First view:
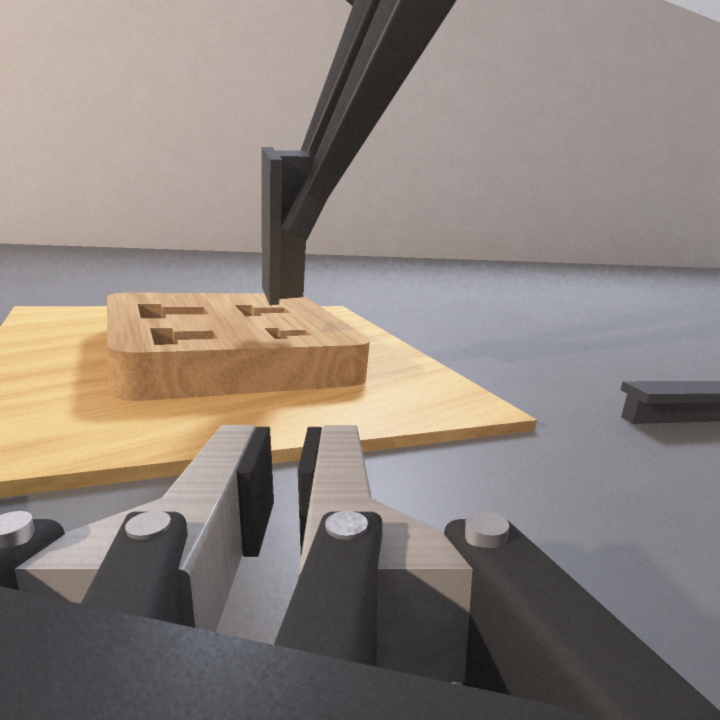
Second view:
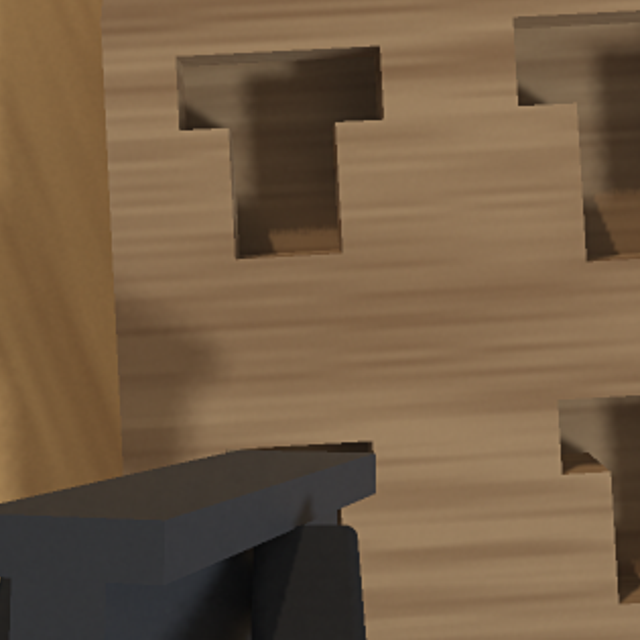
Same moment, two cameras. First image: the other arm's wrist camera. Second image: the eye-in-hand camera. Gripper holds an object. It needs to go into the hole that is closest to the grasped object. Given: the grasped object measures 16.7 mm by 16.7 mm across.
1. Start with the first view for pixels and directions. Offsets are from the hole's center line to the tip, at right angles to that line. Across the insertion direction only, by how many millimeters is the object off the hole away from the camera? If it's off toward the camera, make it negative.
-0.7 mm

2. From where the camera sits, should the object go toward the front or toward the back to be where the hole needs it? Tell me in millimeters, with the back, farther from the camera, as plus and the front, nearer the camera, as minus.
+0.7 mm

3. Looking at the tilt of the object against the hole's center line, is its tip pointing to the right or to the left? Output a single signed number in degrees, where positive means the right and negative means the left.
1

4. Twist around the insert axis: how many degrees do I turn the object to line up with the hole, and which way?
2°, counterclockwise

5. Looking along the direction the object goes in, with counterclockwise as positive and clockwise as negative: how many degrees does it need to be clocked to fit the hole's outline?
2°

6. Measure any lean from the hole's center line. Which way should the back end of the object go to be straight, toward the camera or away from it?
Away from the camera, by 18°.

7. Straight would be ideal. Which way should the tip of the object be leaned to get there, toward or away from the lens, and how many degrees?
Toward the lens, 18°

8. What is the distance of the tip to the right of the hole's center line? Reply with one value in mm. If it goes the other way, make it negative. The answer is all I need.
-3.4

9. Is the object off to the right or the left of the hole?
It's off to the left.
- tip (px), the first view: (283, 294)
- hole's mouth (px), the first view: (289, 333)
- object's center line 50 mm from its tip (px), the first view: (286, 186)
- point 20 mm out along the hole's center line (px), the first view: (291, 291)
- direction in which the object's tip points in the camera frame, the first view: [-0.10, 0.81, 0.58]
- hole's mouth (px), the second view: (303, 519)
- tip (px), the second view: (306, 525)
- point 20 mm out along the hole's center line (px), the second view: (304, 559)
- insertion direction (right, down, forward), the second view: [-0.03, 0.03, 1.00]
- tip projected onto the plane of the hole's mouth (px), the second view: (304, 492)
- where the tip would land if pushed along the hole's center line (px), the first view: (281, 333)
